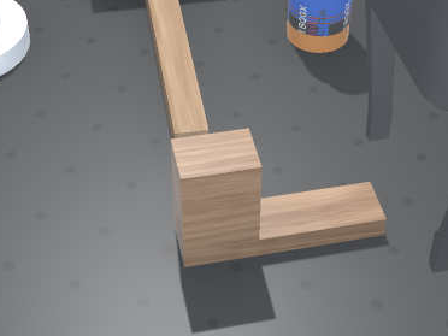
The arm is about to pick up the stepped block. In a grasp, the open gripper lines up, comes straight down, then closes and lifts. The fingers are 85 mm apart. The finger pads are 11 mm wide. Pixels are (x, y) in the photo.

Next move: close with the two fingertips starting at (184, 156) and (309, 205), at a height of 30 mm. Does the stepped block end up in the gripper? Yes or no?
No
